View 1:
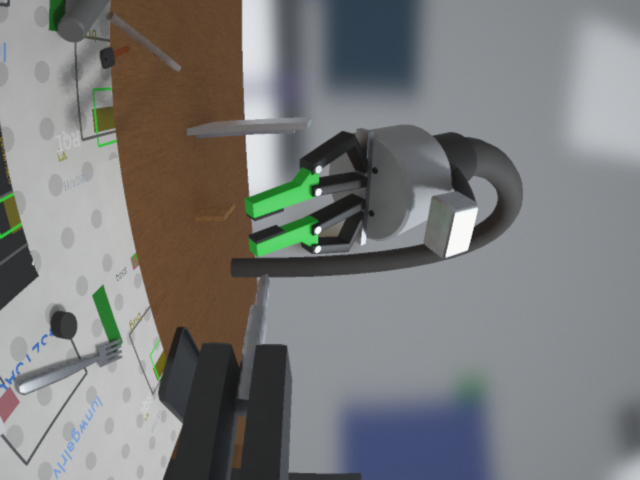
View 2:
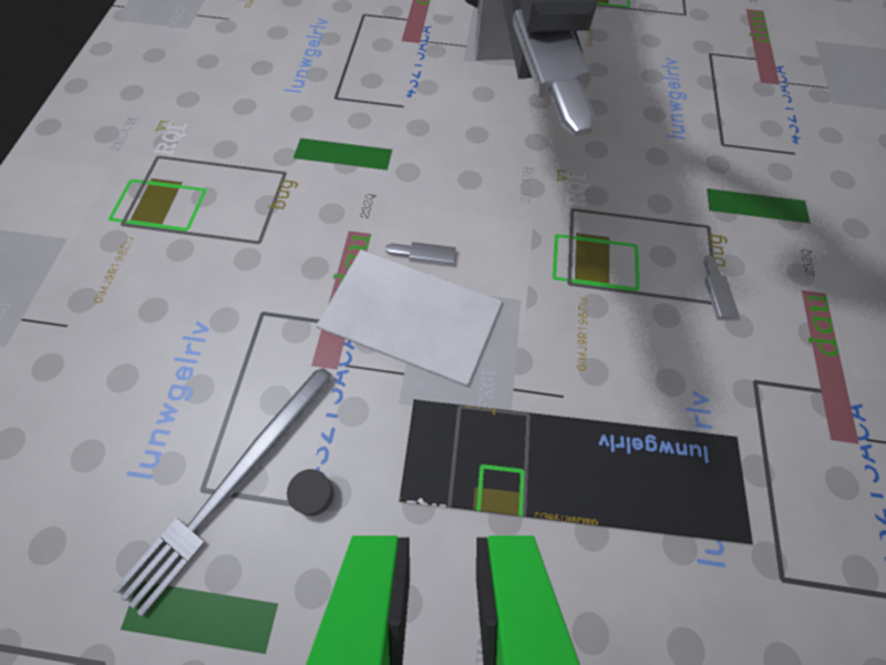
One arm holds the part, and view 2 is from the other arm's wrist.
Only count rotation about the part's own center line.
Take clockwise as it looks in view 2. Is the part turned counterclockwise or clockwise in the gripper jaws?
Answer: Counterclockwise
